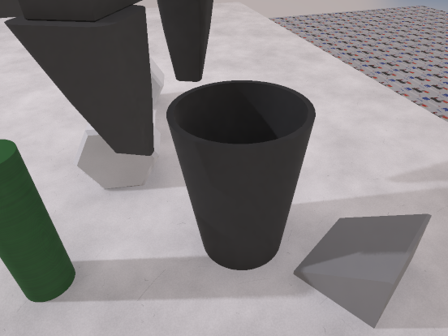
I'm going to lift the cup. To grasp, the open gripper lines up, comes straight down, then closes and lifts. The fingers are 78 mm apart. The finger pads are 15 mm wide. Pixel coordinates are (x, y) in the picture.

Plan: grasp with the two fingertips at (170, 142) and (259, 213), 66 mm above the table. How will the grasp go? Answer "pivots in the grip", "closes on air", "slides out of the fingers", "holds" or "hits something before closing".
holds
